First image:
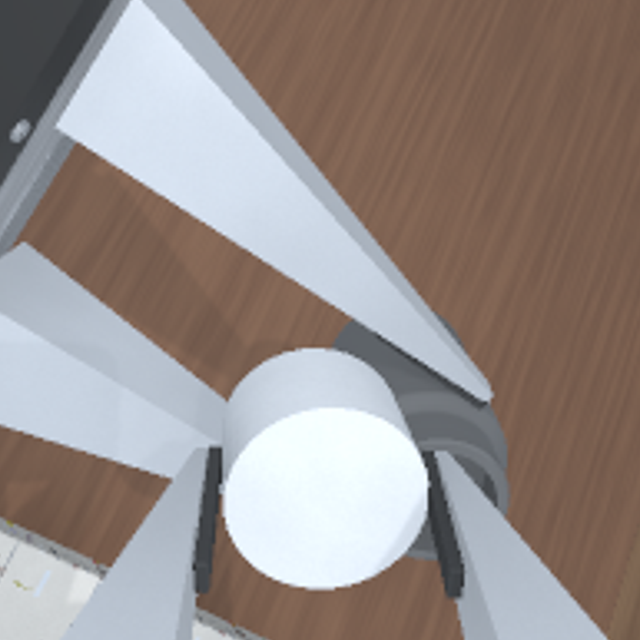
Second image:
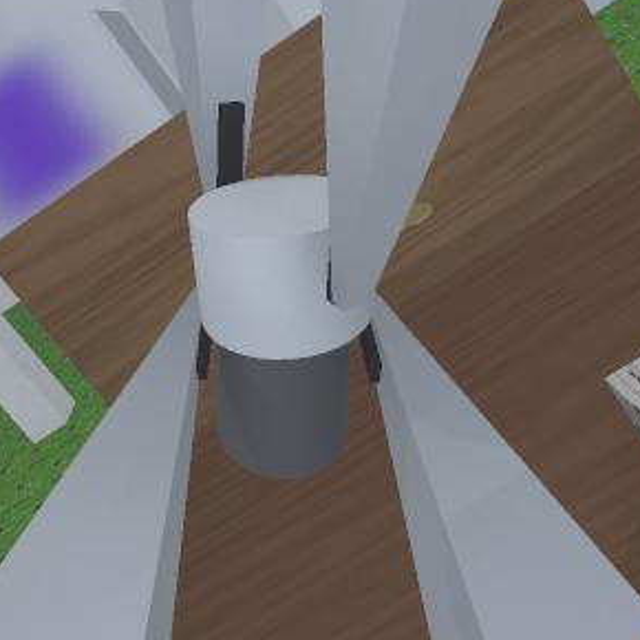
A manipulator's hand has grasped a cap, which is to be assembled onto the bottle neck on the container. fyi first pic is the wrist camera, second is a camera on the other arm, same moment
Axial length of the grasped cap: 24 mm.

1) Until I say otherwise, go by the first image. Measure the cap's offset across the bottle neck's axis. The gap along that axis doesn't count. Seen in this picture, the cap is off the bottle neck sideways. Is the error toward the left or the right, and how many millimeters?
Toward the left, 23.2 mm
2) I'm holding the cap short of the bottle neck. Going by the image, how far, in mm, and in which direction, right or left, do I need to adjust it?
23.2 mm, right
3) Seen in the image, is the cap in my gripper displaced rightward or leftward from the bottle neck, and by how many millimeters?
Leftward, 23.2 mm
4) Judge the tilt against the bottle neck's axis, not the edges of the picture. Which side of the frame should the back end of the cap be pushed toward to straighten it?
Left
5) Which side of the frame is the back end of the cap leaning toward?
Right
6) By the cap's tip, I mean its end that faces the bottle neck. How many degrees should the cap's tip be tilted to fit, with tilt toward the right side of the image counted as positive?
5.0°
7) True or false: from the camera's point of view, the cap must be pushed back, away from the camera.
True
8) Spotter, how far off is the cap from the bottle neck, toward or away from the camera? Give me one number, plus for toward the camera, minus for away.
+25.4 mm
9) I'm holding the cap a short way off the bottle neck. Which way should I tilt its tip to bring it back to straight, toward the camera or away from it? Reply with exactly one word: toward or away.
toward
